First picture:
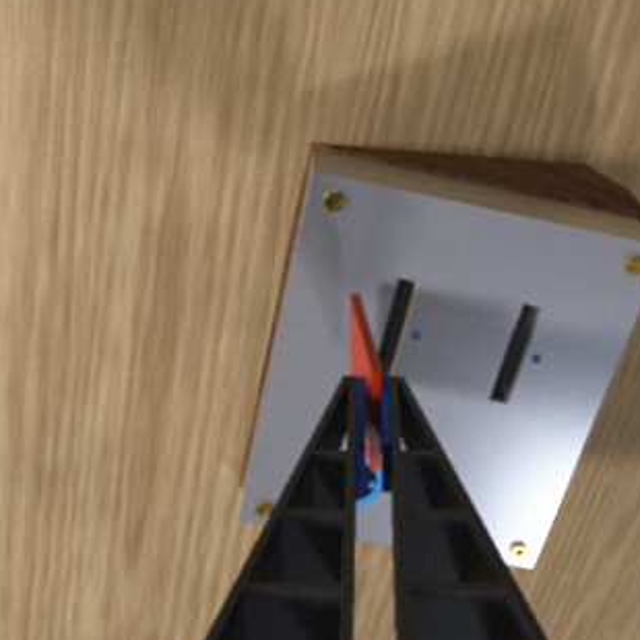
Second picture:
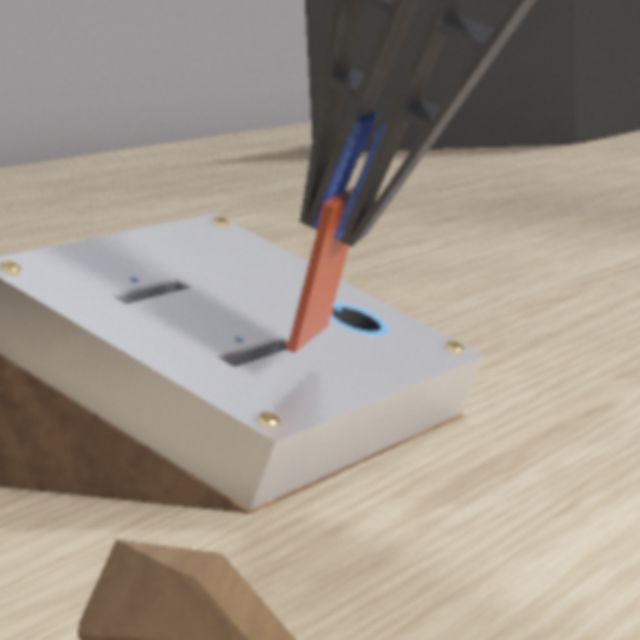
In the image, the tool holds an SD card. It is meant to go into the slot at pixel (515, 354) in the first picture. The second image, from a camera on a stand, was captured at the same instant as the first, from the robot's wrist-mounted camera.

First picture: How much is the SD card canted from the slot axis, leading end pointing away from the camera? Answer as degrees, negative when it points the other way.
-3.3
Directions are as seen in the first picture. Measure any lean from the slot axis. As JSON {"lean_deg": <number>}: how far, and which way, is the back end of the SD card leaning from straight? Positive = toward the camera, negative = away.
{"lean_deg": -3.3}
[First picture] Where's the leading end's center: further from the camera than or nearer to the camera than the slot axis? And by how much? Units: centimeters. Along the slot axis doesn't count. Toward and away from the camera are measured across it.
1.7 cm nearer
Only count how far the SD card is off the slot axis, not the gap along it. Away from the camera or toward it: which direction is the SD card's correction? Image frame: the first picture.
Away from the camera.
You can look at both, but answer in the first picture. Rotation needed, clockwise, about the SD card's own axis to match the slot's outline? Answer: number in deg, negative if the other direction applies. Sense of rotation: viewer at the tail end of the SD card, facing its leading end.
+13.3
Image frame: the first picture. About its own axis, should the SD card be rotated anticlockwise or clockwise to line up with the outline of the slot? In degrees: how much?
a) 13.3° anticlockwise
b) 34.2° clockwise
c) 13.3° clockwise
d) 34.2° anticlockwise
c
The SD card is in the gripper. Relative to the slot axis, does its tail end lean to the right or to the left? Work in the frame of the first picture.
right
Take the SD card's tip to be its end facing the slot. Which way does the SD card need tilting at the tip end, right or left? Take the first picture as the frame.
Right
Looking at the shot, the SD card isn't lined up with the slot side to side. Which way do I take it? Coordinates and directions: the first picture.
Right
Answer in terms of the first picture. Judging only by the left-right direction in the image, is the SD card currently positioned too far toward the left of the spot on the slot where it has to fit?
Yes
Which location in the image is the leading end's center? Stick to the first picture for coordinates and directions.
(354, 341)
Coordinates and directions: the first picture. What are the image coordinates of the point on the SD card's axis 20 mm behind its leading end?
(367, 389)
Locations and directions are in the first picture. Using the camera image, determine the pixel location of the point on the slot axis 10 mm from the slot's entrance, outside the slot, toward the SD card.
(522, 376)
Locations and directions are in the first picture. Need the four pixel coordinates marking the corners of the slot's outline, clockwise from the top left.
(524, 305), (540, 308), (506, 401), (491, 398)
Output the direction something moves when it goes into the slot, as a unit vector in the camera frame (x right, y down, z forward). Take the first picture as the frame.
[-0.04, -0.51, 0.86]
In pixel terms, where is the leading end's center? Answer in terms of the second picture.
(307, 338)
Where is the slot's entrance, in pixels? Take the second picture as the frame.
(152, 290)
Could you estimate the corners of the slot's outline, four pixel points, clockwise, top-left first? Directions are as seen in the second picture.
(112, 295), (177, 278), (190, 286), (125, 303)
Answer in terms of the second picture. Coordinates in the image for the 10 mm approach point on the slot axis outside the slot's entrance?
(165, 250)
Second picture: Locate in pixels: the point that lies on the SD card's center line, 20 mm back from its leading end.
(330, 249)
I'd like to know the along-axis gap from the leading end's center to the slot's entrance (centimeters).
0.8
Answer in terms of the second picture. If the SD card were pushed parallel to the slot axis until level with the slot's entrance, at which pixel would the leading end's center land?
(295, 371)
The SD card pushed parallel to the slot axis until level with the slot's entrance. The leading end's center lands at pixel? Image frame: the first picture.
(353, 325)
